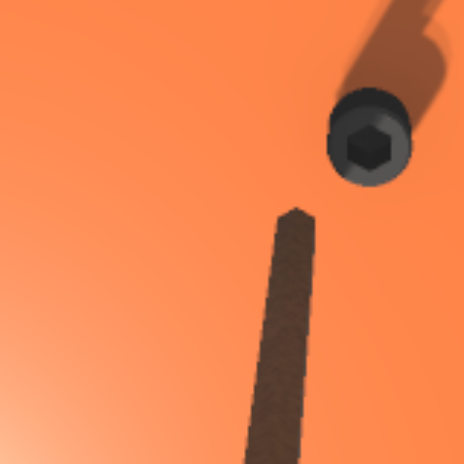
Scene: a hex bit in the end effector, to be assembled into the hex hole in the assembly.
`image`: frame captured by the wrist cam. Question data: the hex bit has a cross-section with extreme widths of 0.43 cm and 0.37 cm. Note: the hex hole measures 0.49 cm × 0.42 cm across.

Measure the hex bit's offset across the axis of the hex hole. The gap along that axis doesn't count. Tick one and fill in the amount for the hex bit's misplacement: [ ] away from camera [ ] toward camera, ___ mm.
Away from camera, 7.3 mm
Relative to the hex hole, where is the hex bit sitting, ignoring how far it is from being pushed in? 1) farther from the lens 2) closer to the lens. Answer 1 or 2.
1
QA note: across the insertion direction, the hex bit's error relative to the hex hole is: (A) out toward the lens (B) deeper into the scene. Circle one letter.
B
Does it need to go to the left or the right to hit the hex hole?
right
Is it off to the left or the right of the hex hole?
left
